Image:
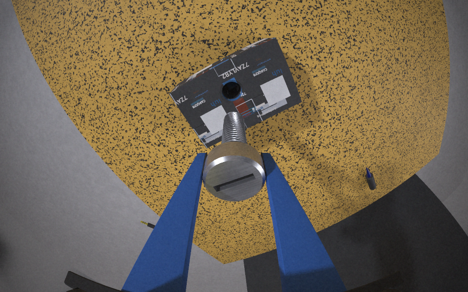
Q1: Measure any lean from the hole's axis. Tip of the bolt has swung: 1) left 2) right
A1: 2
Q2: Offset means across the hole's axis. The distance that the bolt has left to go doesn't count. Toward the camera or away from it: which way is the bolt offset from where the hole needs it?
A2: Away
